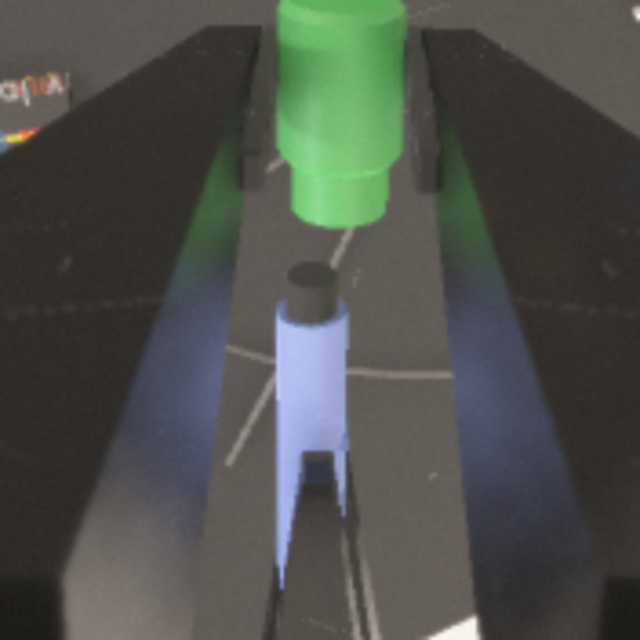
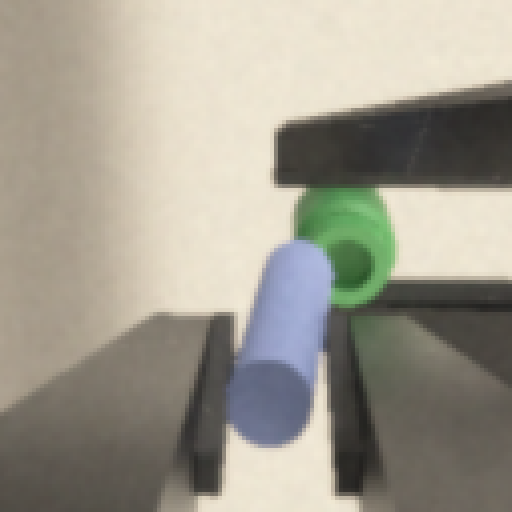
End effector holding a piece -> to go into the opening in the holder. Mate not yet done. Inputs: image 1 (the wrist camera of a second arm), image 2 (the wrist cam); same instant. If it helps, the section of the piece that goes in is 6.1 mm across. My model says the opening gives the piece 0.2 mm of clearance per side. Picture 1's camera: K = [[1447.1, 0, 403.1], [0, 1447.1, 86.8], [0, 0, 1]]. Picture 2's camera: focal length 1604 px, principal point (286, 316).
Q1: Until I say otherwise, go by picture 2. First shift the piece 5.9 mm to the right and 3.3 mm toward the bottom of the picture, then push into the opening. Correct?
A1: No. Swing the piece's rear end 4° to the right, pivoting on its tip. Then make that move, and guide it straight in.
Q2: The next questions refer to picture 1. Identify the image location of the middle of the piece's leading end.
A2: (311, 274)
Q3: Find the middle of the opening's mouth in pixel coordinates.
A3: (339, 206)
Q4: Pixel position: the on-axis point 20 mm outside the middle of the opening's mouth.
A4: (337, 364)
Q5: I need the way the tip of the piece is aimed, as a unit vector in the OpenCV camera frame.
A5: [0.03, -0.91, -0.41]
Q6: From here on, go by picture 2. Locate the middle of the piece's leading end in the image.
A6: (299, 264)
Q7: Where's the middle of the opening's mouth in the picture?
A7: (346, 265)
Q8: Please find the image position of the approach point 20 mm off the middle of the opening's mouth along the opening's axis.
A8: (353, 313)
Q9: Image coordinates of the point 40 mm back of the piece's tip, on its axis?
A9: (274, 379)
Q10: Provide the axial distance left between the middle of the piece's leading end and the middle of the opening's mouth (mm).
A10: 11.6 mm
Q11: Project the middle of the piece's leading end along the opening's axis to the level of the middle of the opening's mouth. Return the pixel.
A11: (298, 240)
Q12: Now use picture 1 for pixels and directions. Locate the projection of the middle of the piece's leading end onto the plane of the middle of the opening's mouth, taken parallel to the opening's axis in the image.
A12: (312, 183)
